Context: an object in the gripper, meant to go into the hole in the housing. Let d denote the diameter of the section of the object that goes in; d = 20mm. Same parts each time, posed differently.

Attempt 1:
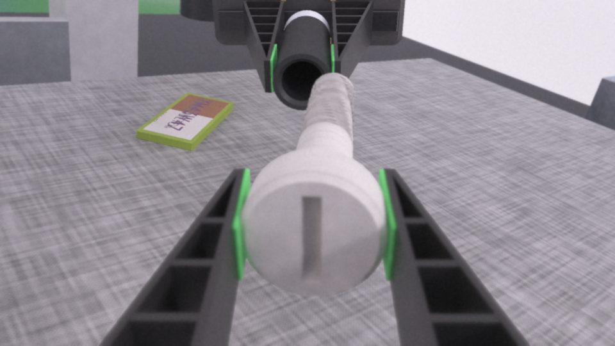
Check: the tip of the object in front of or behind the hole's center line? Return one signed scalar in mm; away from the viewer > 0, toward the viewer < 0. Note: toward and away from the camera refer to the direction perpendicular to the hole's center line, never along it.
-6.0
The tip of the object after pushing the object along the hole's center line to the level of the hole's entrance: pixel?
[332, 72]
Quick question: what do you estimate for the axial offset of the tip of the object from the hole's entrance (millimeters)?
27.6 mm

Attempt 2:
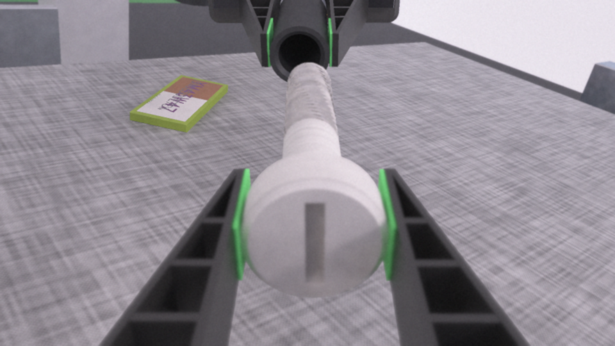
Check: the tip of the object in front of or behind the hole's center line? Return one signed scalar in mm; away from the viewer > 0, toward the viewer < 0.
1.9
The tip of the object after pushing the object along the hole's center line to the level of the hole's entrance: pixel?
[309, 60]
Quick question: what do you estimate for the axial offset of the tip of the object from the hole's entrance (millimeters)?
29.8 mm

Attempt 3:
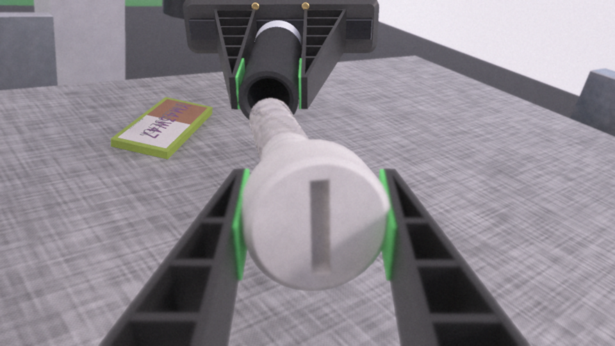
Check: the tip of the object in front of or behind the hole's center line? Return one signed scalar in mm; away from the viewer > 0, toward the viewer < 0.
-0.5
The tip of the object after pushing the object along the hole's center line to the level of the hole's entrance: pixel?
[273, 99]
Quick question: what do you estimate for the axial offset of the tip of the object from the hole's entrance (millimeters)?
21.6 mm

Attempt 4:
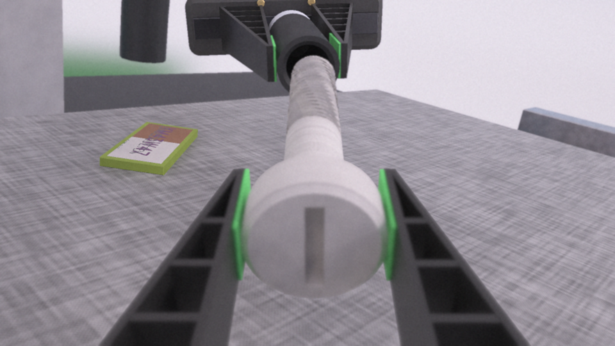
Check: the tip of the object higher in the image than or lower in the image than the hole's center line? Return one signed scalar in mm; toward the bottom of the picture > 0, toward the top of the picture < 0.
0.0
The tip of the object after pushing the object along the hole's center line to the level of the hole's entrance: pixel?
[308, 67]
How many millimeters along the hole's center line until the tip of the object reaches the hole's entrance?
Unclear from nearly end-on: about 7 to 33 mm. A side view would settle it.

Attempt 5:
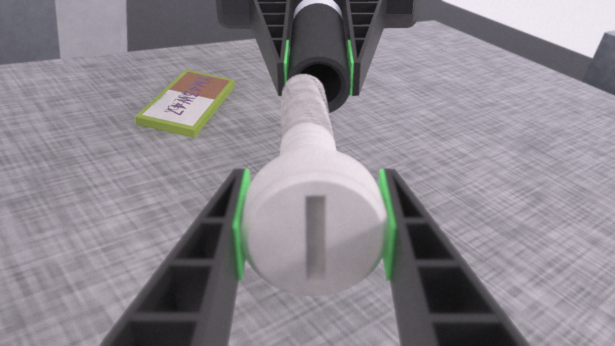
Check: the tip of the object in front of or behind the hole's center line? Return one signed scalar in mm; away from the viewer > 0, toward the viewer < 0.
-0.3
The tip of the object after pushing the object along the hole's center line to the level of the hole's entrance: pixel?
[303, 86]
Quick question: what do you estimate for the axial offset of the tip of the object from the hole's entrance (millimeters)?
8.5 mm

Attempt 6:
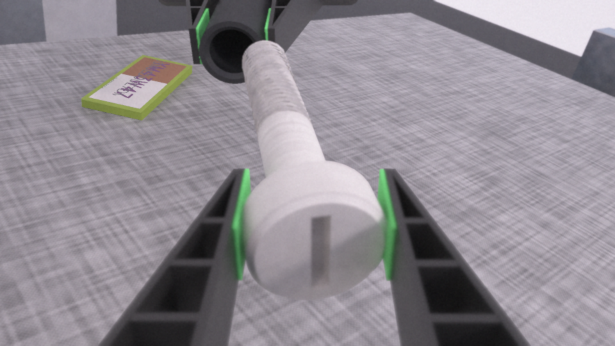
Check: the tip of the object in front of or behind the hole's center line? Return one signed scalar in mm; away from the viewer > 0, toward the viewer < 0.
-5.5
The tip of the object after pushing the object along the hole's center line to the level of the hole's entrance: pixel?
[265, 51]
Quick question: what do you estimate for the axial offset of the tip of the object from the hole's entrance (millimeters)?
10.5 mm
